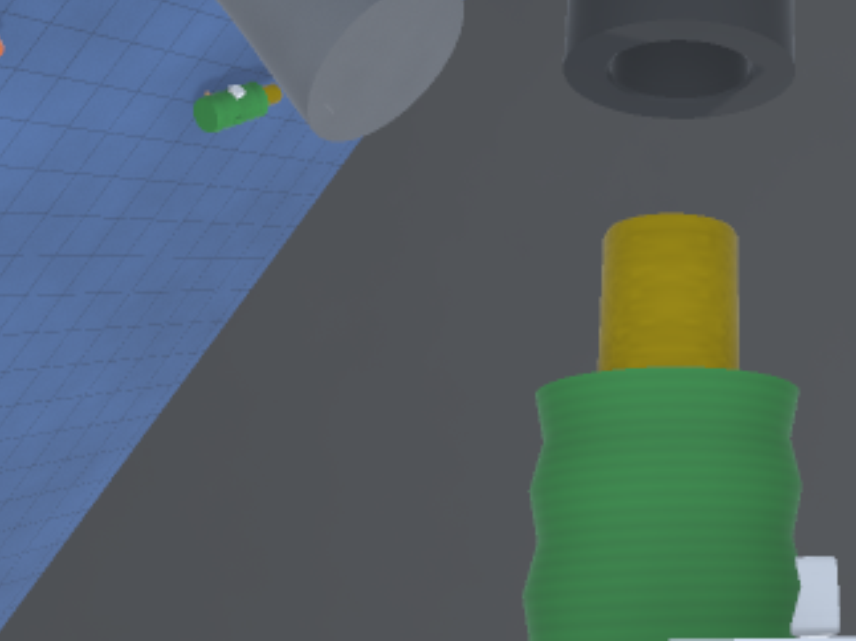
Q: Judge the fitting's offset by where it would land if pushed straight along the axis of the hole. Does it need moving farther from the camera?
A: No.
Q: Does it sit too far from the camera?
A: Yes.
